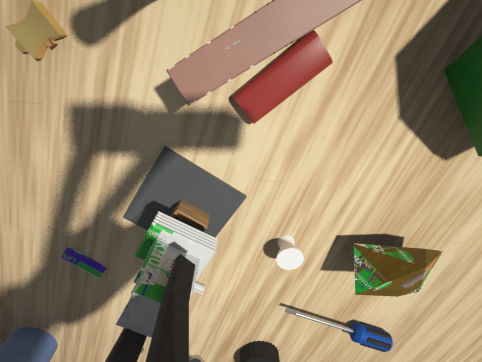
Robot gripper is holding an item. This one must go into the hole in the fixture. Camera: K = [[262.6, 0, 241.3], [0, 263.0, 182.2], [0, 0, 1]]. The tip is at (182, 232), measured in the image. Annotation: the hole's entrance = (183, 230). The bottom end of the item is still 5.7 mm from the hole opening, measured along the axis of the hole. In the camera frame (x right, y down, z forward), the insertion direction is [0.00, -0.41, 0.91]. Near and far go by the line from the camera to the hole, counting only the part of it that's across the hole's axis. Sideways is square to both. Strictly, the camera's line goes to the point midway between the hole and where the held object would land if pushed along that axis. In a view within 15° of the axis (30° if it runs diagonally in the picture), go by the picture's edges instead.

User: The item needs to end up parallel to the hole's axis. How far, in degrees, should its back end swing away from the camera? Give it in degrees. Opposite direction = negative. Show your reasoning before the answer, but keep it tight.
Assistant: Tip at (182, 232)
50 mm back along its center line: (163, 288)
If it were straight, that would be at (163, 288)
The difference has a component of 0.0 px towards the camera
At about 1.4 px/mm, that's 0.0 / 1.4 = 0.0 mm
Its back end leans asin(0.0 / 50) = 0° that way
Answer: 0
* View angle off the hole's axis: 37°
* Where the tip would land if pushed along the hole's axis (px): (184, 228)
